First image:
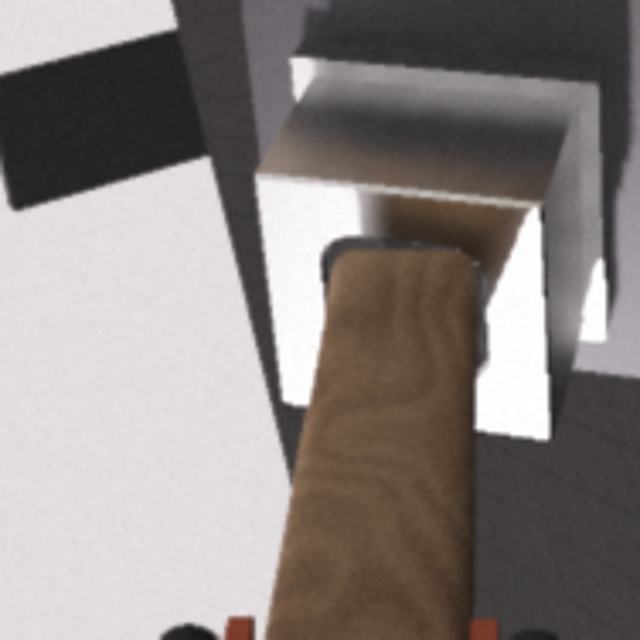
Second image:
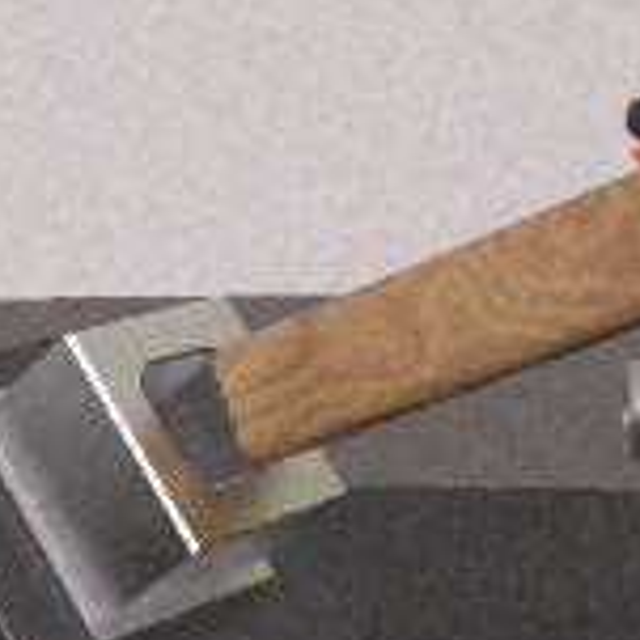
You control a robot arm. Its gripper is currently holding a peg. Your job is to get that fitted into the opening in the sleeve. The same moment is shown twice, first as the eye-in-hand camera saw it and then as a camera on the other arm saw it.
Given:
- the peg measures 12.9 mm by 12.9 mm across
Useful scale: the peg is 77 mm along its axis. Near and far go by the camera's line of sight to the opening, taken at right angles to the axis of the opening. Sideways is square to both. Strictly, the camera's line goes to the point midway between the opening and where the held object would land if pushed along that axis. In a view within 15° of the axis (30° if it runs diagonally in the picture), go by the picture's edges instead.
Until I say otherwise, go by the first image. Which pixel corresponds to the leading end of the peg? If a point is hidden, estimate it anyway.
(406, 311)
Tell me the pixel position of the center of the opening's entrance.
(405, 310)
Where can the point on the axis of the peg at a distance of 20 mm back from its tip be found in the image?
(392, 450)
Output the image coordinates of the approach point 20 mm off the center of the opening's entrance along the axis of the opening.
(337, 474)
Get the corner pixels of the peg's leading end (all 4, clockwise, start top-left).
(340, 252), (470, 254), (470, 369), (342, 367)
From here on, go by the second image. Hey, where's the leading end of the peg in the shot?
(254, 403)
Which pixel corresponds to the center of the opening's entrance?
(212, 415)
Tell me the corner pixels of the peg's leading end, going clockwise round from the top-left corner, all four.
(209, 357), (264, 349), (299, 449), (245, 460)
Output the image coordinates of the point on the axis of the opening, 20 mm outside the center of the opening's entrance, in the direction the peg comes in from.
(336, 313)
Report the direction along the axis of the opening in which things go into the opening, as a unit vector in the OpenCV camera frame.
[-0.49, 0.50, 0.72]
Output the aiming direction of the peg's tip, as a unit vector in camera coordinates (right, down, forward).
[-0.69, 0.32, 0.65]
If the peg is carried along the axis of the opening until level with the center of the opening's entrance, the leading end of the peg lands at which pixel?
(235, 420)
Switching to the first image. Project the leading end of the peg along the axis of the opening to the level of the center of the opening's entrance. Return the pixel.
(416, 286)
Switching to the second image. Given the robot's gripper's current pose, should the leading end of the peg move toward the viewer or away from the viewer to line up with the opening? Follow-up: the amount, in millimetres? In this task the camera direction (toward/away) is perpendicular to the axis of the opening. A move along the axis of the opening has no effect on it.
2.5 mm toward
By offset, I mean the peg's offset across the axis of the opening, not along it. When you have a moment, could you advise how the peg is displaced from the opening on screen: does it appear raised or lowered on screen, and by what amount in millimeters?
Lowered, 1.9 mm
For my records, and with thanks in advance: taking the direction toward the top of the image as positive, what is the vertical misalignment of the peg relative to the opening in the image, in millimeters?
-1.9 mm
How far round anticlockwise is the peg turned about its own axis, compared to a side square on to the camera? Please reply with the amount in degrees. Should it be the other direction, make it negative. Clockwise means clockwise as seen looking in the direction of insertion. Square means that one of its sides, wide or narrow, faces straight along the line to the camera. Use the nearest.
-6
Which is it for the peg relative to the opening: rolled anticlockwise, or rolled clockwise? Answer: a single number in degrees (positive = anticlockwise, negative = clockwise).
-2
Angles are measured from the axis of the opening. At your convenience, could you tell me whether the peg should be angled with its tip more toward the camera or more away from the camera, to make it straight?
Away
